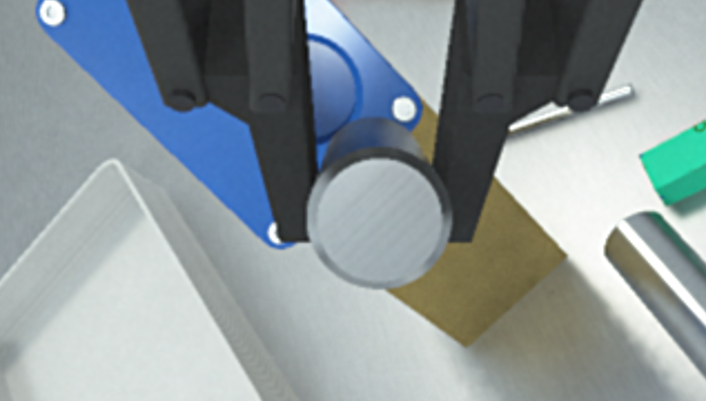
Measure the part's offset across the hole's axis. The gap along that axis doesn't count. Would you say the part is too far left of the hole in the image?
No
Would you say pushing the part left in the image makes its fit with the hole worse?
No
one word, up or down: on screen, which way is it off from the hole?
down
